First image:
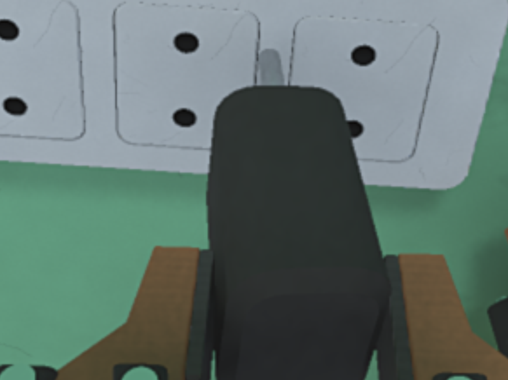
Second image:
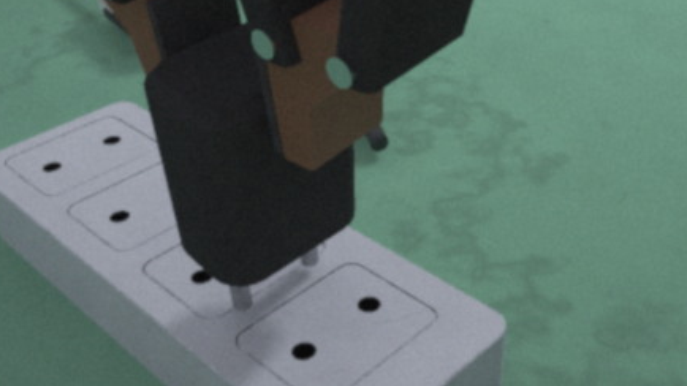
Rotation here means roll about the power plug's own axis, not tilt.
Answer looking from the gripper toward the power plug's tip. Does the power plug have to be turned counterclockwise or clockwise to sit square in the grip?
counterclockwise

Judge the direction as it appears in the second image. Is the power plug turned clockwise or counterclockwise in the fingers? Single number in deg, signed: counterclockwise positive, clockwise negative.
-5
